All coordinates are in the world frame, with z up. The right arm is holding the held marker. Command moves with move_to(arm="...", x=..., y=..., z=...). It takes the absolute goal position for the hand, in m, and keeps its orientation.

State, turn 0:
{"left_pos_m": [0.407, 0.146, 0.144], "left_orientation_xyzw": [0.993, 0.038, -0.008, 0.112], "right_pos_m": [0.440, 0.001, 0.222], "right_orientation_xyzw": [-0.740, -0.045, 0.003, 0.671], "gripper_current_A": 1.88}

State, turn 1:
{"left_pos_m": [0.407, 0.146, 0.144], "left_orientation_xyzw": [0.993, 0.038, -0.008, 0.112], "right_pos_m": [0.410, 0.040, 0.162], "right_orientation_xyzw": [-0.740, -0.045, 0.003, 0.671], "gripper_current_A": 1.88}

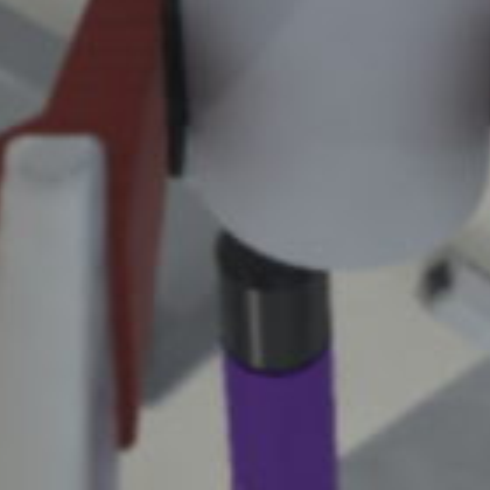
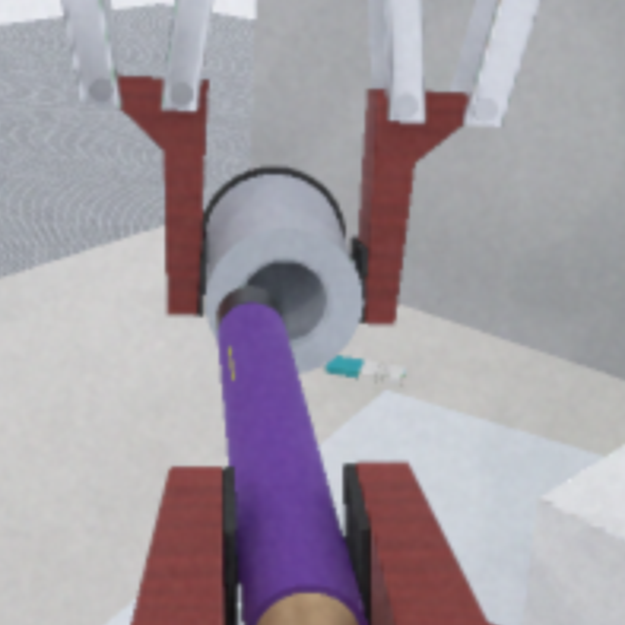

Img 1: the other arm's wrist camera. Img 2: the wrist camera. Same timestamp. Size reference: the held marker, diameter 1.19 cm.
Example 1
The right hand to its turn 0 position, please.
move_to(arm="right", x=0.440, y=0.001, z=0.222)
